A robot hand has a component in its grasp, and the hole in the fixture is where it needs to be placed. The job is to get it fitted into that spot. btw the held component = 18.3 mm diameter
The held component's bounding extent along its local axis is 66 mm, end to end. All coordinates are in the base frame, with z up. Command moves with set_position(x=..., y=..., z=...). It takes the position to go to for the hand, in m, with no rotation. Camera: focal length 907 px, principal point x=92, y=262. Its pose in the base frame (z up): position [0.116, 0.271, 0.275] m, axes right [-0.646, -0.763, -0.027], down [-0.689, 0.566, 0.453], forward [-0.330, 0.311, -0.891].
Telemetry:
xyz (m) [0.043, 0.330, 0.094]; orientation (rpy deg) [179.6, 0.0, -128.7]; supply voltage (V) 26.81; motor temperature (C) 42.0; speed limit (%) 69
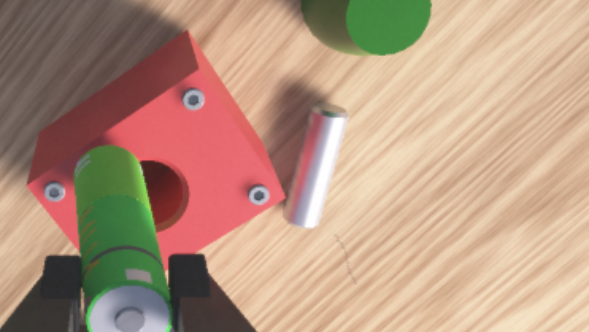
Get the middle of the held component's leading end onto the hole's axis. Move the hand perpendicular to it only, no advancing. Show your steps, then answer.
Now at [0.043, 0.330, 0.094]
Move by [-0.013, -0.004, 0.000]
x: 0.043 - 0.013 = 0.030
y: 0.330 - 0.004 = 0.326
z: 0.094 + 0.000 = 0.094
So: set_position(x=0.030, y=0.326, z=0.094)

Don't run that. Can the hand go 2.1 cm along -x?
set_position(x=0.022, y=0.330, z=0.094)
